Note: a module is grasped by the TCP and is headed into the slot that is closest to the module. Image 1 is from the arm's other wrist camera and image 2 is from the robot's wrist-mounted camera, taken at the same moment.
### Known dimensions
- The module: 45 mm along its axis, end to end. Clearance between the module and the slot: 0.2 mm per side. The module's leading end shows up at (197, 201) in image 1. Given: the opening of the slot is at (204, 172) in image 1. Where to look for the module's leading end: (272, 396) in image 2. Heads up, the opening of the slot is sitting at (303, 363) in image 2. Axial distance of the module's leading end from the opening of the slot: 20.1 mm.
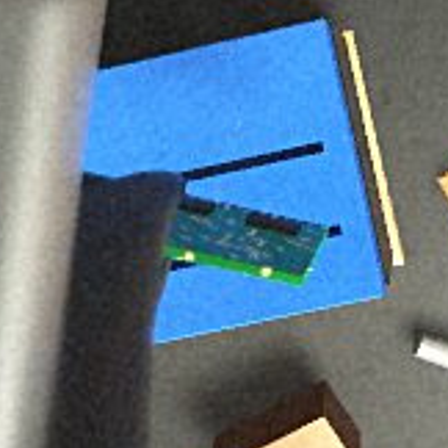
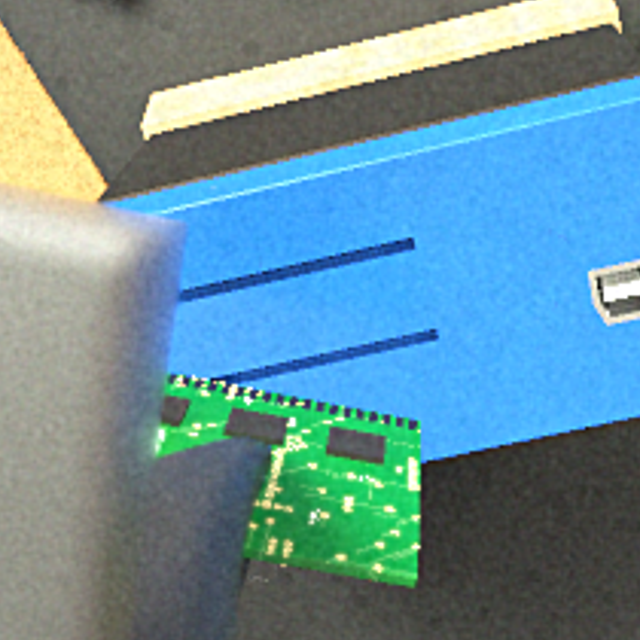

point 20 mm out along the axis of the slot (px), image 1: (181, 179)
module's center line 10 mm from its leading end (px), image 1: (185, 208)
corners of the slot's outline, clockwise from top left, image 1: (86, 193), (321, 141), (324, 152), (88, 203)
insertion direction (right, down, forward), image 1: [0.06, -0.09, 0.99]
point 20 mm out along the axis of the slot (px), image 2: (292, 417)
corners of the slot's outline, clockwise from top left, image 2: (170, 387), (436, 328), (439, 339), (175, 398)
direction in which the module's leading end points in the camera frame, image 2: [-0.01, -0.47, 0.88]
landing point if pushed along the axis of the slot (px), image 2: (285, 343)
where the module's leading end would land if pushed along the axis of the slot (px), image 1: (218, 192)
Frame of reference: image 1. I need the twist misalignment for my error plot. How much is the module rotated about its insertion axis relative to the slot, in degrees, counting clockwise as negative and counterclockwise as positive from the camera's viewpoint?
-25°
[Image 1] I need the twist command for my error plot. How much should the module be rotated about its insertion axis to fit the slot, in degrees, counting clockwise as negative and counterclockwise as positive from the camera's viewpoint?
25°
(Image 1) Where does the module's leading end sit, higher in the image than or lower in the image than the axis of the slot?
lower
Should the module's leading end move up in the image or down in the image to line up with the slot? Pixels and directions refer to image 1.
up
